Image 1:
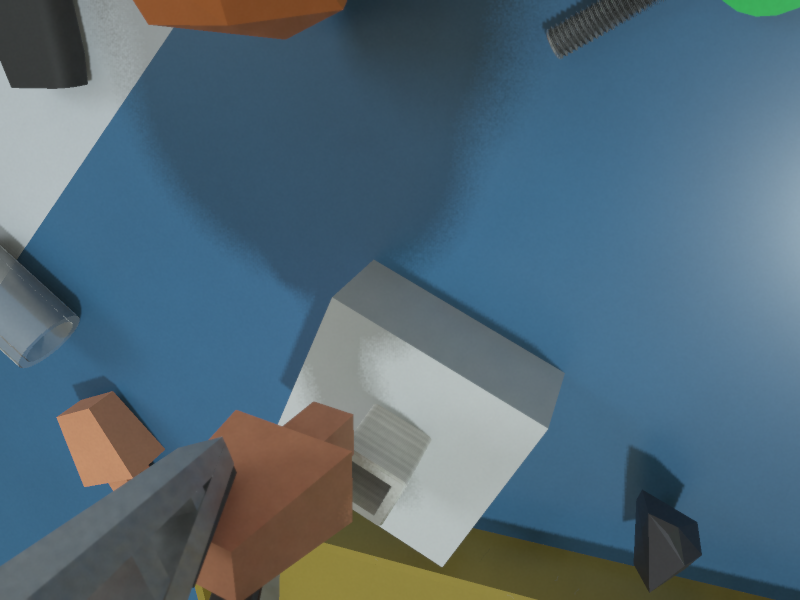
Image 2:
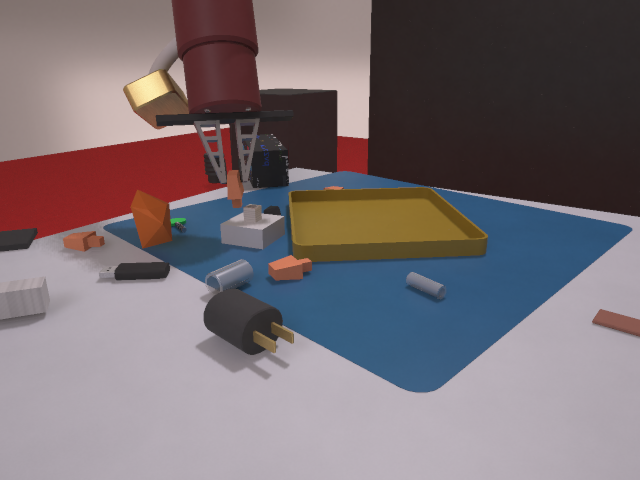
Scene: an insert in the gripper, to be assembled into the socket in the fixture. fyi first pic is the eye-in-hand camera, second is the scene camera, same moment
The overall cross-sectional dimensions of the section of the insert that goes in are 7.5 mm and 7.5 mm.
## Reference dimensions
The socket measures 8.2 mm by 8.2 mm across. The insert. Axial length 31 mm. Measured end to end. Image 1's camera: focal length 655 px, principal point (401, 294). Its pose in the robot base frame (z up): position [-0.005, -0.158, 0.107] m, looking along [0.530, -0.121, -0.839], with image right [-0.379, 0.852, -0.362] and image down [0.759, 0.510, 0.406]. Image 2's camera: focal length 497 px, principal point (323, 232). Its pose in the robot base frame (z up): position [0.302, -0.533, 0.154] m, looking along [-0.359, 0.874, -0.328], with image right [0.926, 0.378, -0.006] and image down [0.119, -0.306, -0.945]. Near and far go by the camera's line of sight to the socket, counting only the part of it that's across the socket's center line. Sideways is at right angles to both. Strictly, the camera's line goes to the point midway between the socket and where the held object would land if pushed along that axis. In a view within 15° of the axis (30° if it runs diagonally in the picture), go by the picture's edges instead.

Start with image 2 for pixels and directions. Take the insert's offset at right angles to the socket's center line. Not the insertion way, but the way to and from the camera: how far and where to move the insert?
2 mm farther from the camera

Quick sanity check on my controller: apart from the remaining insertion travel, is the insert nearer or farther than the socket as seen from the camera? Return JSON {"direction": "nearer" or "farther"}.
{"direction": "nearer"}

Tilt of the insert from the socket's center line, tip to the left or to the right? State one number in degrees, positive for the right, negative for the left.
4

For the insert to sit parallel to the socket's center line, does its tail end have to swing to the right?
Yes

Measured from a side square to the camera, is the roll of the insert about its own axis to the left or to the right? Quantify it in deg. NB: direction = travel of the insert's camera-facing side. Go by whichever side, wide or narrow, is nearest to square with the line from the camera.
Hard to tell from this view: somewhere between 48° left and 6° right. A closer look or another angle would help.

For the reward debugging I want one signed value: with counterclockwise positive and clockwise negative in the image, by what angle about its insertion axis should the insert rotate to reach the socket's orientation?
-24°

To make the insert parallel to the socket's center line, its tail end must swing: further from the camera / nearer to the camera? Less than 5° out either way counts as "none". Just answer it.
Further

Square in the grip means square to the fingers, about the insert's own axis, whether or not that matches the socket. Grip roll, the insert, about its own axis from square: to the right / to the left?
Left

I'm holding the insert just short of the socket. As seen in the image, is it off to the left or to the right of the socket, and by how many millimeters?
To the left, 13 mm
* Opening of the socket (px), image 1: (362, 488)
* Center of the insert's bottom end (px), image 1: (334, 427)
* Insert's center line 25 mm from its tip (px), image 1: (226, 524)
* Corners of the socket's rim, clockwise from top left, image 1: (349, 459), (392, 486), (374, 515), (333, 489)
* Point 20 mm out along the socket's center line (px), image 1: (303, 580)
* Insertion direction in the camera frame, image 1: [0.36, -0.41, 0.84]
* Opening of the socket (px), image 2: (252, 206)
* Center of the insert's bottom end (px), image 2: (237, 206)
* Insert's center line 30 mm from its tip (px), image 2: (233, 174)
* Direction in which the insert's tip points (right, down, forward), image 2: [0.06, 0.90, 0.44]
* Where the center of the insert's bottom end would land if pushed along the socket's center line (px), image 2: (237, 207)
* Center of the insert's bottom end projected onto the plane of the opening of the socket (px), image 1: (338, 422)
